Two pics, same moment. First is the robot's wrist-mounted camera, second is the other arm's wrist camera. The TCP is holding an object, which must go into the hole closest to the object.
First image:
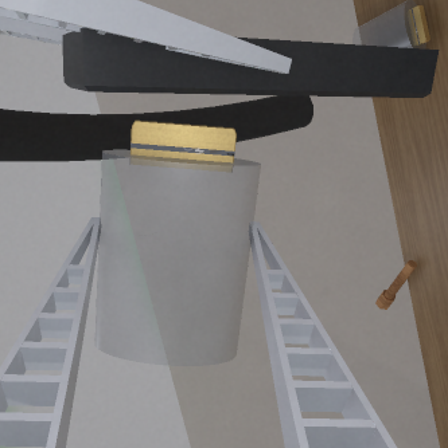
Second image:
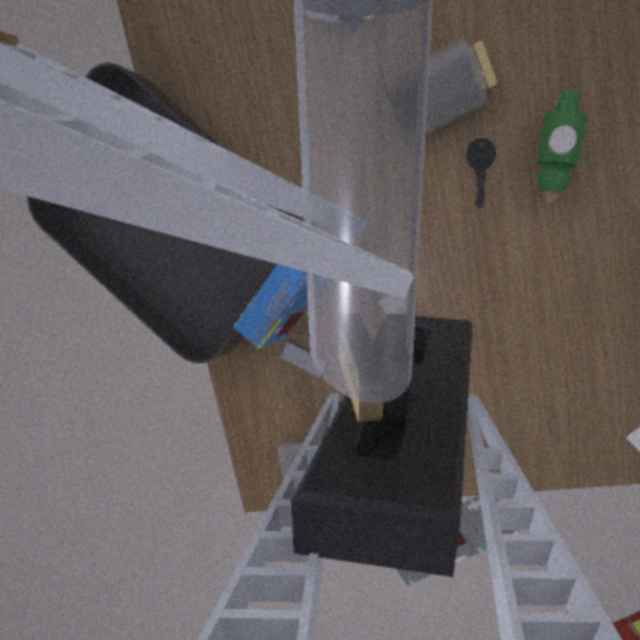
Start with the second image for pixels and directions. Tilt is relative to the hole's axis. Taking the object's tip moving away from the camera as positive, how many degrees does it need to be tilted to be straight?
-3°

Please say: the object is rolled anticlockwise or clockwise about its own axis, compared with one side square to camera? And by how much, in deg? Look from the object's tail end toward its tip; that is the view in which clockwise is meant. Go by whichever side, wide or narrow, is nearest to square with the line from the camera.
9 degrees anticlockwise

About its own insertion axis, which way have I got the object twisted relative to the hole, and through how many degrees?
Counterclockwise, through 21 degrees.

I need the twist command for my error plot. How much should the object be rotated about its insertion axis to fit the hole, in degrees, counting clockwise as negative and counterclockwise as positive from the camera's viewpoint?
-21°

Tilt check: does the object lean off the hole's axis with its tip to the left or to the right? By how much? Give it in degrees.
1 degree right

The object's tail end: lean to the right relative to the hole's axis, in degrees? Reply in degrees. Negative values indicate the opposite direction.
-1

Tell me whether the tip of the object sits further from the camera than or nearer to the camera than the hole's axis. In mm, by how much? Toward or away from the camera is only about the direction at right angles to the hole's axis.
2.1 mm nearer

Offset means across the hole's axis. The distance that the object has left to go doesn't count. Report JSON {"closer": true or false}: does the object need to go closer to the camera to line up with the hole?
{"closer": false}

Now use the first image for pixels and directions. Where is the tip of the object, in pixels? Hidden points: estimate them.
[184, 124]

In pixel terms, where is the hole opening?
[187, 92]

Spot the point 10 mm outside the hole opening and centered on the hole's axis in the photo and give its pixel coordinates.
[185, 124]

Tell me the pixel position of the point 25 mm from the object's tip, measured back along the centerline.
[177, 203]

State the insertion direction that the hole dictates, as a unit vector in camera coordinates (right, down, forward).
[0.03, -0.95, -0.30]

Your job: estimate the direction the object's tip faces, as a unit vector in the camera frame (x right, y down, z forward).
[0.08, -0.96, -0.28]

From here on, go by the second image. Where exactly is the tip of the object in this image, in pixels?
[358, 387]

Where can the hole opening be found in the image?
[387, 418]

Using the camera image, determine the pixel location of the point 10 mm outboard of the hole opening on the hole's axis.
[388, 383]

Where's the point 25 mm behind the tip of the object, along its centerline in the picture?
[359, 289]

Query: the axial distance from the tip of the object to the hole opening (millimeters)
9.4

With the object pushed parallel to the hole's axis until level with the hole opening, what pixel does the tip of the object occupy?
[358, 421]

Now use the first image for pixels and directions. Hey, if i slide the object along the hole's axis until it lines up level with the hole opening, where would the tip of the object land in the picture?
[185, 93]

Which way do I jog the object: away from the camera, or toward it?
away

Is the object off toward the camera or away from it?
toward
